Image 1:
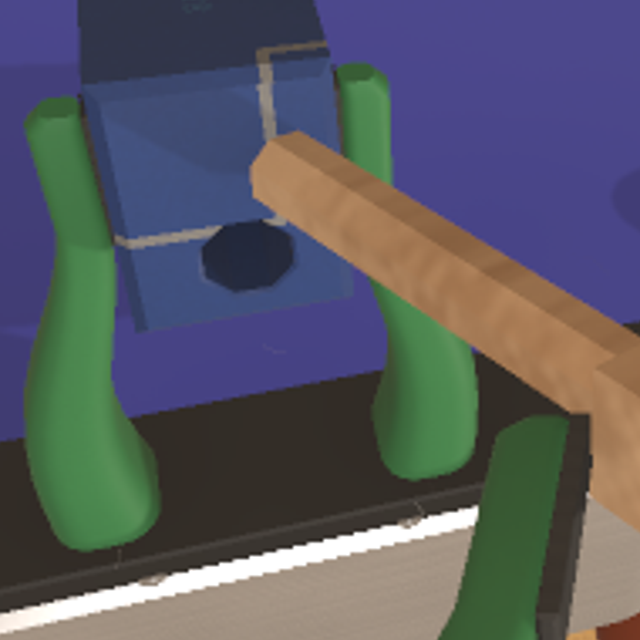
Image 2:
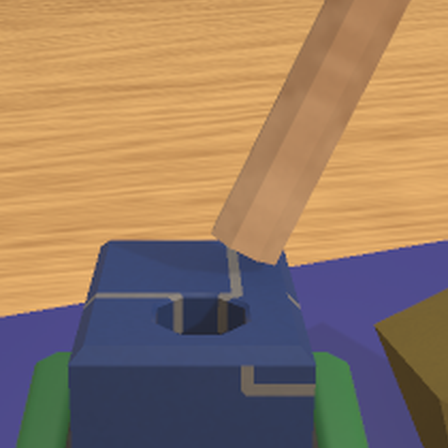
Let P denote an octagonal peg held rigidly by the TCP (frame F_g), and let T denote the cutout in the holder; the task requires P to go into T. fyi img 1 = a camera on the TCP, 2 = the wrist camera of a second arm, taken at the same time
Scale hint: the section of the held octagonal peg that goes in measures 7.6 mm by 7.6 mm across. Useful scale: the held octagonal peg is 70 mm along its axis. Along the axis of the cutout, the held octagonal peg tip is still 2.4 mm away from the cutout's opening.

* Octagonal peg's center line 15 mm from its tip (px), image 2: (305, 122)
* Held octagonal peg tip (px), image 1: (287, 170)

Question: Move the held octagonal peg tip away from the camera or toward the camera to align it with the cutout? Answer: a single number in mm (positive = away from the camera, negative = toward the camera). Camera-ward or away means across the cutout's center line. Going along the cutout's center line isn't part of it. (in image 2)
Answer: -12

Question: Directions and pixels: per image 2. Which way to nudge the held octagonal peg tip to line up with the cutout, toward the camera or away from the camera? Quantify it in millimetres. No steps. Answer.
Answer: 12 mm toward
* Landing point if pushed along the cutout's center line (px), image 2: (242, 267)
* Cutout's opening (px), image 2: (200, 312)
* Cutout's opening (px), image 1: (248, 258)
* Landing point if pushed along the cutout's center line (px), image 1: (284, 156)
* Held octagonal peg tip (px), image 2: (243, 246)

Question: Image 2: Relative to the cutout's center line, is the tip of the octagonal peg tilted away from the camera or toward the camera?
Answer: Toward

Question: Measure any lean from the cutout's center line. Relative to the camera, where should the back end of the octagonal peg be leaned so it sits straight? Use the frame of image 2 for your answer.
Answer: Toward the camera
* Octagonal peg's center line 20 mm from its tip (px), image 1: (412, 250)
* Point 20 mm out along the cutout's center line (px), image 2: (201, 109)
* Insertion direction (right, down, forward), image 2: [0.00, 0.95, 0.32]
